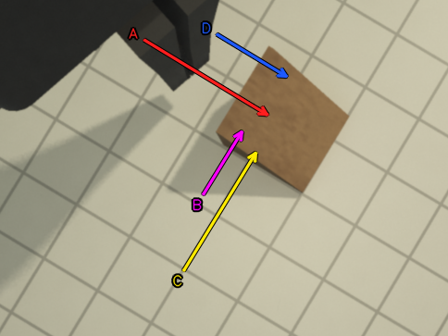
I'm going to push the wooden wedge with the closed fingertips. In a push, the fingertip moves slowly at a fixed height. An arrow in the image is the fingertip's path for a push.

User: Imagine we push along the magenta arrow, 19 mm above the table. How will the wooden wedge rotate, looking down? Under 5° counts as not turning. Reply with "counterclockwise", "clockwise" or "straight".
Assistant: clockwise

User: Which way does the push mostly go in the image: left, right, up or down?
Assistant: up

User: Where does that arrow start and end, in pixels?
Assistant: From (203, 194) to (241, 131)
